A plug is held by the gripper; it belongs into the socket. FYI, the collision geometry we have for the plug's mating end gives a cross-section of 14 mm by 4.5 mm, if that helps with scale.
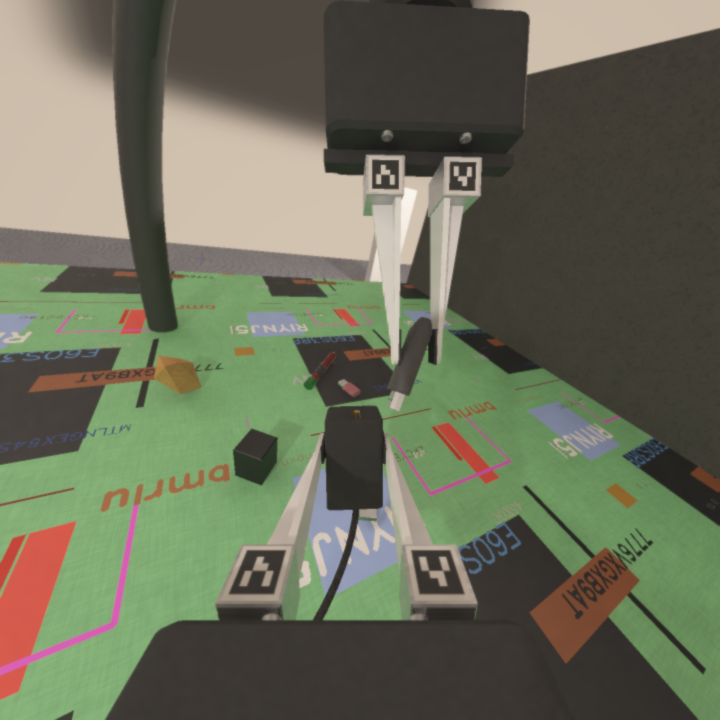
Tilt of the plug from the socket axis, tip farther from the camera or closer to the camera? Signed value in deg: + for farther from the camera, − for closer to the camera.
-14
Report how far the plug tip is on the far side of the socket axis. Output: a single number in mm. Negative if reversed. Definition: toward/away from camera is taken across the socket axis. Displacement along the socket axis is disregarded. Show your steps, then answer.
Tip at (391, 408), socket at (355, 414)
Gap along the axis ≈ 6.9 mm
Pushed straight in, it lands at (391, 421)
Its miss has a component of 7.3 px closer to the camera
Scale that way ≈ 0.61 px/mm
Offset = 7.3 / 0.61 = 12.0 mm
=> -12.0
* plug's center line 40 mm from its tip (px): (417, 337)
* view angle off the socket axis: 72°
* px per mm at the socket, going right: 1.8
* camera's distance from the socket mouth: 15.4 cm
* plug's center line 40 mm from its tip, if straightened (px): (392, 330)
